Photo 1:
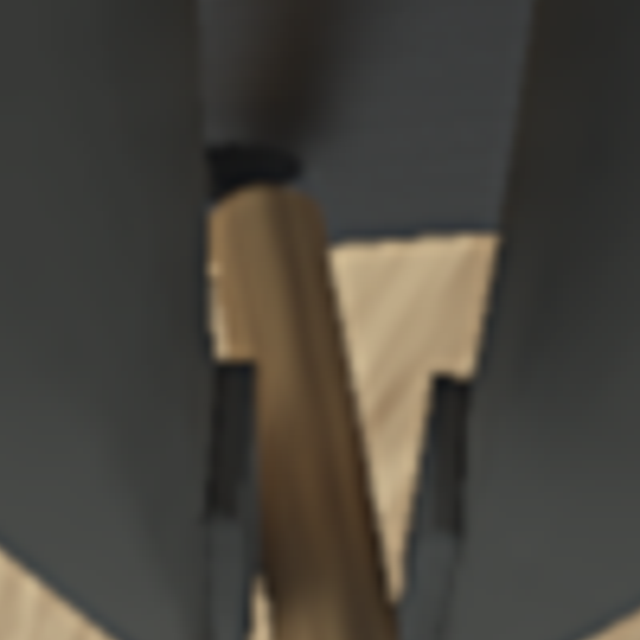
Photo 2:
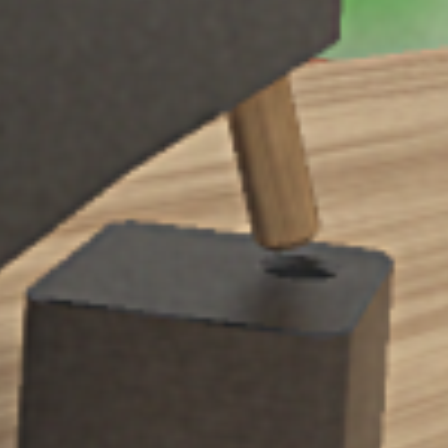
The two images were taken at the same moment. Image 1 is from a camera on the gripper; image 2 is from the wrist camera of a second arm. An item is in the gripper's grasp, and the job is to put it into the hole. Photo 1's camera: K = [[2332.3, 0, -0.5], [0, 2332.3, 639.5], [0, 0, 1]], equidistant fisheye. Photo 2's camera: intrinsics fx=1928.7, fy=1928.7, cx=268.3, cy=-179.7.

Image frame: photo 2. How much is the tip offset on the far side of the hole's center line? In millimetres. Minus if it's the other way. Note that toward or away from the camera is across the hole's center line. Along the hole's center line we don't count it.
1
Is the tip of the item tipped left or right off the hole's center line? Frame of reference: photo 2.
Right
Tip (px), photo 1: [262, 209]
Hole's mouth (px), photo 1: [244, 176]
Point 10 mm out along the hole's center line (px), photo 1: [234, 298]
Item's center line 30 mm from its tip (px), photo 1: [323, 567]
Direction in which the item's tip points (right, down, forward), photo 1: [-0.08, -0.89, 0.45]
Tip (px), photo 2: [289, 243]
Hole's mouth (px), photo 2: [300, 267]
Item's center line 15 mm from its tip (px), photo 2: [264, 128]
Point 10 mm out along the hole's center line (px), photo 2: [305, 188]
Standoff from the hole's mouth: 3 mm
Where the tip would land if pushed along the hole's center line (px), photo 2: [288, 265]
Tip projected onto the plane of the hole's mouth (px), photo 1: [265, 175]
